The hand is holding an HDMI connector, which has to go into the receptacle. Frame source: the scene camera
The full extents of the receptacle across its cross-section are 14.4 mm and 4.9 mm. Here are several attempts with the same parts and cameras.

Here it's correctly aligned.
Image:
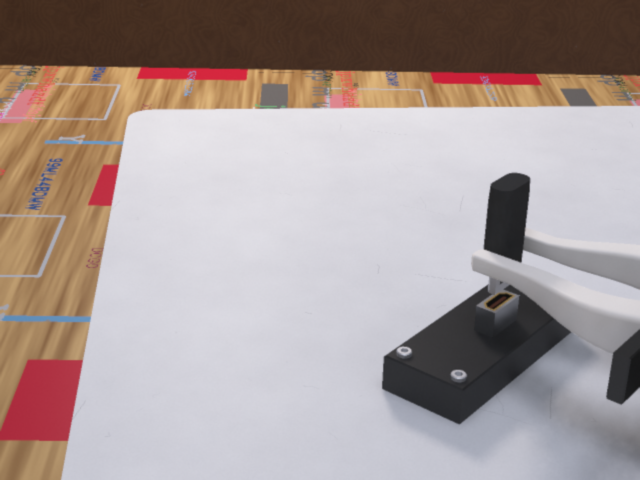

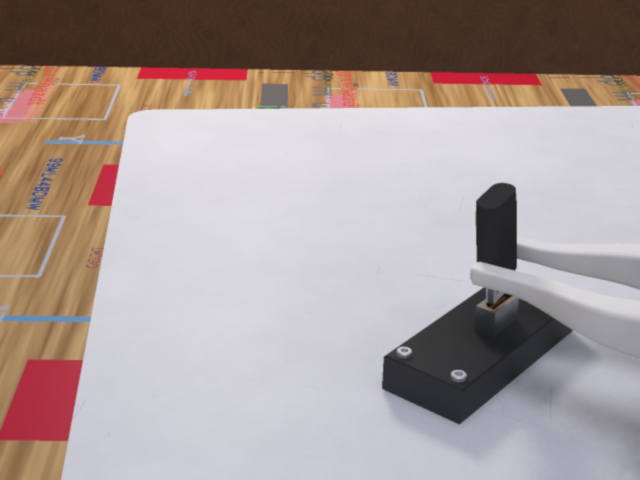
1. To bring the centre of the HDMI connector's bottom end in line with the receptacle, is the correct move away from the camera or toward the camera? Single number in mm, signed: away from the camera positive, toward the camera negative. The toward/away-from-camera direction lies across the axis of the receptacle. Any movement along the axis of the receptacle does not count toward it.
1.7

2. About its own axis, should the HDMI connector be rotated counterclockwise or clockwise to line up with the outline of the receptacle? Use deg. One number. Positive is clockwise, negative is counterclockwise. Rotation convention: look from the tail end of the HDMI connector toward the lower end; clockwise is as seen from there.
3

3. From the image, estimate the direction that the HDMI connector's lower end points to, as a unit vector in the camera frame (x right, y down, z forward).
[0.10, 0.83, 0.55]

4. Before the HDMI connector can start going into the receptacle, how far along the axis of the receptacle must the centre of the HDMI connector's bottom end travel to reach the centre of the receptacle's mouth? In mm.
3.9 mm

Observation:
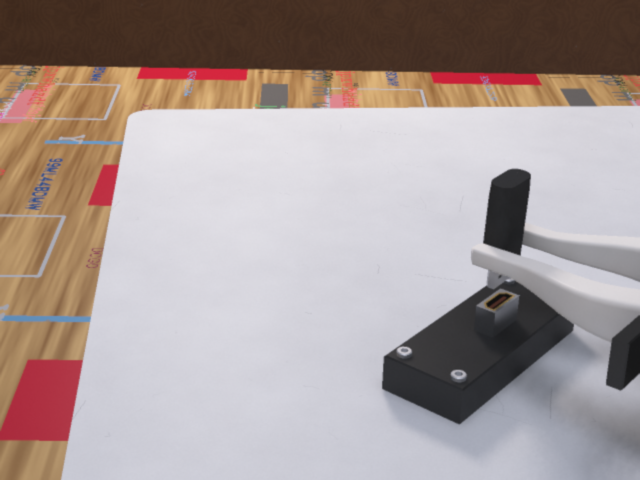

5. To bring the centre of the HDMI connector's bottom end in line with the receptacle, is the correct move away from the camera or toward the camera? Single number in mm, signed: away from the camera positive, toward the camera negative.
-4.2

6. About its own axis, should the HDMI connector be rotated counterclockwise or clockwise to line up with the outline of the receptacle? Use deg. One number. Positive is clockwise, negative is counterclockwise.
0

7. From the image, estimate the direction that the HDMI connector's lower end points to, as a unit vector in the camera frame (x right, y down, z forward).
[-0.04, 0.88, 0.48]

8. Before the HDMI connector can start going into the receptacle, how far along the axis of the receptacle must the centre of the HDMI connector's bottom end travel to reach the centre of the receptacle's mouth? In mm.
6.3 mm

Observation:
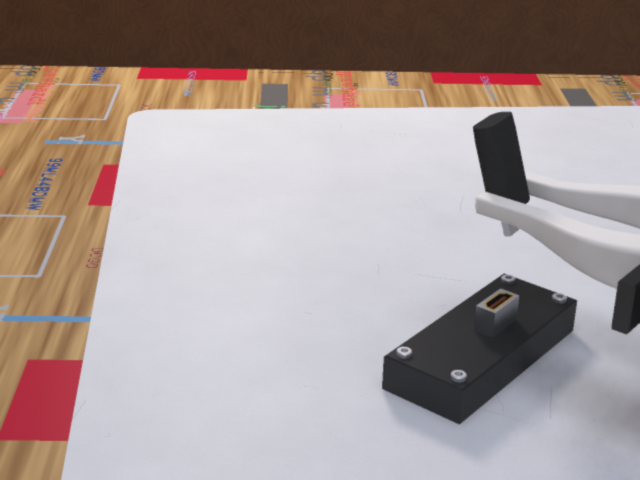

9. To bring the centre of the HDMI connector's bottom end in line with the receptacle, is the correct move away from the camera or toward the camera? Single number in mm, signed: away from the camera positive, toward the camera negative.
-9.0

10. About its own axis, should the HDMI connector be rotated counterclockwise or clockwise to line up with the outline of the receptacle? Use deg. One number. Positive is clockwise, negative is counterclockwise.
0

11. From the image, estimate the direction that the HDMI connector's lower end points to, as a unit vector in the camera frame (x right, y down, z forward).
[0.25, 0.91, 0.33]

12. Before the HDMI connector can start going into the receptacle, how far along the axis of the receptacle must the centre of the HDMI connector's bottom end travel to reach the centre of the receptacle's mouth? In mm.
27.1 mm

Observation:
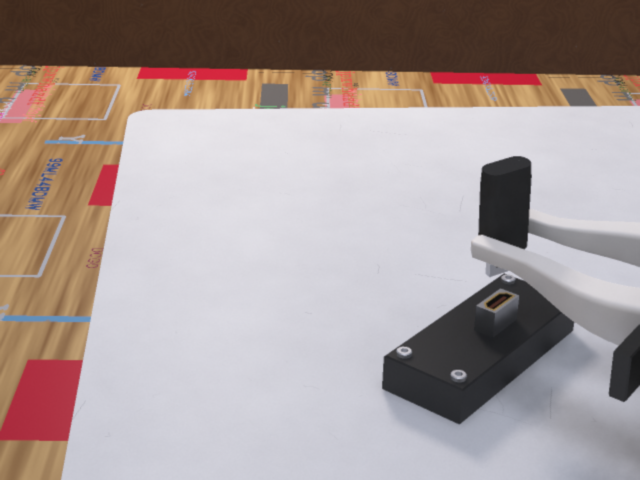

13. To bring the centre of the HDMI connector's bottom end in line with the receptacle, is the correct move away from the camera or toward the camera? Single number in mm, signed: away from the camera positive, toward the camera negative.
5.9

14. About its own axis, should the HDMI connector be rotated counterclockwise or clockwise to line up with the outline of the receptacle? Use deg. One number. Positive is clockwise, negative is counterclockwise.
-23

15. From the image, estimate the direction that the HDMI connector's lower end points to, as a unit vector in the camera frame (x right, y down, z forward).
[0.04, 0.85, 0.52]

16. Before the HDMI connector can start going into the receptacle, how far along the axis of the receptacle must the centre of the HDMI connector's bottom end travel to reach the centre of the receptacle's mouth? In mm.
16.7 mm

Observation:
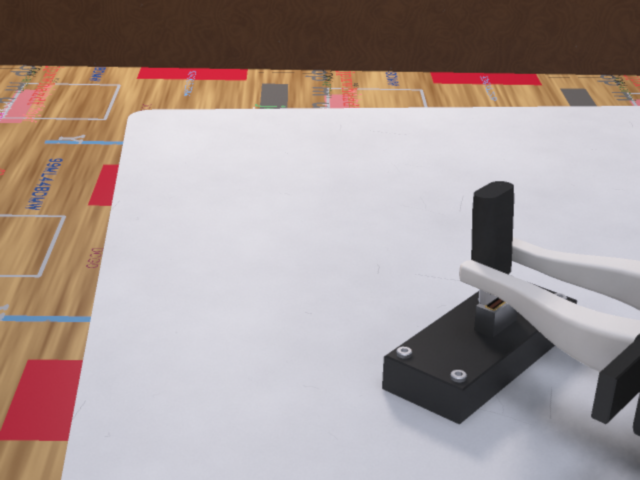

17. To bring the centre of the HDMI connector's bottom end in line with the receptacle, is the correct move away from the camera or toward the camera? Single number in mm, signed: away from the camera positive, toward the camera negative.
5.5

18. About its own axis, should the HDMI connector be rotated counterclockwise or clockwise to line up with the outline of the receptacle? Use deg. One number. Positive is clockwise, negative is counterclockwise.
0

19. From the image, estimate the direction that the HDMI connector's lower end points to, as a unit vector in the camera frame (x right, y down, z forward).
[0.03, 0.92, 0.40]

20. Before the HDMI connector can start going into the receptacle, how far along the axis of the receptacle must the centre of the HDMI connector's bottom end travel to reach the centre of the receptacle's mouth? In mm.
4.0 mm
